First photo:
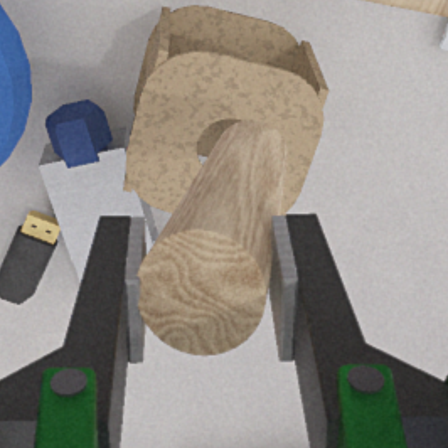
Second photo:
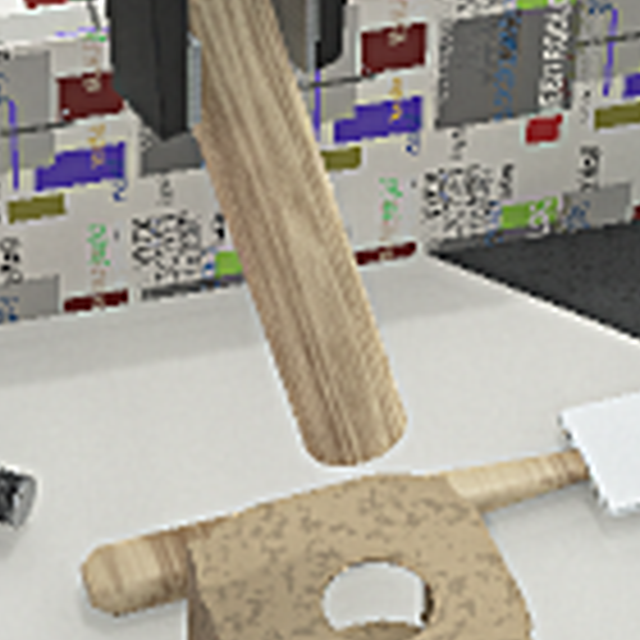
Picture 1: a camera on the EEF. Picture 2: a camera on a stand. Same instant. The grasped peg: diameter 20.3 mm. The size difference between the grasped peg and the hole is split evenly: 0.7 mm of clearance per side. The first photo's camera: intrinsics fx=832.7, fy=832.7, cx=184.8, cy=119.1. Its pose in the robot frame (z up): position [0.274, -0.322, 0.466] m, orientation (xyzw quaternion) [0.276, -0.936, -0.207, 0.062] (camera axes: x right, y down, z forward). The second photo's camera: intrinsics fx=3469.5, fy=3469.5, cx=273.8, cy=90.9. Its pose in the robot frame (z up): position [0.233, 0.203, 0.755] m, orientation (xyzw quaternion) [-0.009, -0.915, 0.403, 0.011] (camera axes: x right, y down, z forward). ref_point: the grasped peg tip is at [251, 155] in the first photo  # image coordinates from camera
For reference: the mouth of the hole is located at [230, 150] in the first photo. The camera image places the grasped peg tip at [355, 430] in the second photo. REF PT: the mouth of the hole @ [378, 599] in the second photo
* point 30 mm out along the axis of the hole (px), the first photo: [235, 197]
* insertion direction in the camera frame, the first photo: [0.00, -0.42, 0.91]
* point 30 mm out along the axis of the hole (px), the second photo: [383, 498]
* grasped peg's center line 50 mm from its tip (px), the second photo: [286, 227]
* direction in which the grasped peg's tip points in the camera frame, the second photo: [0.27, 0.80, 0.54]
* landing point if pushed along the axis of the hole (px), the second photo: [350, 541]
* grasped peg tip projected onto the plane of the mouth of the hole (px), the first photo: [243, 107]
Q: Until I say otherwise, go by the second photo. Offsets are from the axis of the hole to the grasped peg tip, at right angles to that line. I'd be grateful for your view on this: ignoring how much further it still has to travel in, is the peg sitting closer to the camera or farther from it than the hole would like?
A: farther
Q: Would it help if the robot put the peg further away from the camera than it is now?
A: No
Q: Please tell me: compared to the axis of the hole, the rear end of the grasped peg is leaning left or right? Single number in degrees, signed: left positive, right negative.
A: 17
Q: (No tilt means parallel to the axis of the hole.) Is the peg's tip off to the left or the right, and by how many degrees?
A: The right, 17°
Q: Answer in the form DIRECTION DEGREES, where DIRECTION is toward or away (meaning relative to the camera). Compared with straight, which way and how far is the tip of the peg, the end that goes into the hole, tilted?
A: toward 7
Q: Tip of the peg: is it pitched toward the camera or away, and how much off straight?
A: Toward, 7°
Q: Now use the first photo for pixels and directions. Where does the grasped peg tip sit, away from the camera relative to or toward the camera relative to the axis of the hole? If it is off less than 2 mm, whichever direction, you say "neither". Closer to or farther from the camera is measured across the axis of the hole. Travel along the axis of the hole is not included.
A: toward
